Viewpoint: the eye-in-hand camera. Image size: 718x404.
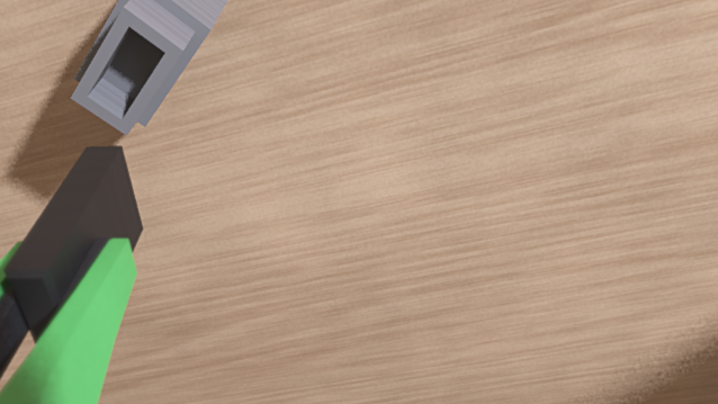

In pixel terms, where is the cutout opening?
(125, 75)

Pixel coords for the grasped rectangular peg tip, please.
(117, 186)

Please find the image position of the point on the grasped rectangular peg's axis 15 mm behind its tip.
(83, 249)

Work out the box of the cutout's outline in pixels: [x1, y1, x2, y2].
[87, 26, 165, 119]

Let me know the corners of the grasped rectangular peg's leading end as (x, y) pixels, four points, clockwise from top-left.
(94, 148), (119, 147), (139, 222), (115, 223)

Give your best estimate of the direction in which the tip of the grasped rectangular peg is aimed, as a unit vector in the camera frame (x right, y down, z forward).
[0.06, -0.62, 0.78]

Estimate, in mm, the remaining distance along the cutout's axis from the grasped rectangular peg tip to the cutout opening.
27 mm

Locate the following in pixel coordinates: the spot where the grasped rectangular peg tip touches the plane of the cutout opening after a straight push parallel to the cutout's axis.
(164, 106)

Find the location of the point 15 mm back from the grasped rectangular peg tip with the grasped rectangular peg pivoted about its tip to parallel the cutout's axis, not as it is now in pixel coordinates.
(81, 248)

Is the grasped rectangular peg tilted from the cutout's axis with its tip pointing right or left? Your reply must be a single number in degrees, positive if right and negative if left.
-1

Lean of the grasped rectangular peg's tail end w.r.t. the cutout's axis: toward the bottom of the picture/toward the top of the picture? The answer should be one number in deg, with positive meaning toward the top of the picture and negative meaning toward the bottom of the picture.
0

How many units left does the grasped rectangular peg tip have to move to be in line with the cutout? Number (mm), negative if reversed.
6

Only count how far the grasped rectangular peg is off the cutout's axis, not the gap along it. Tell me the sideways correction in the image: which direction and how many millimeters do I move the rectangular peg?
Left, 6 mm

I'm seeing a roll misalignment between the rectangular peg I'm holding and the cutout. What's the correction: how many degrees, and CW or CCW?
41° CW

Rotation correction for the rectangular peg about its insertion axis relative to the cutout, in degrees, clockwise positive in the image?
+41

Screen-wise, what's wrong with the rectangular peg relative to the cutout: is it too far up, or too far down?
It's too far down on the screen.

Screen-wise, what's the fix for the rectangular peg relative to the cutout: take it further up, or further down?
Take it further up on the screen.
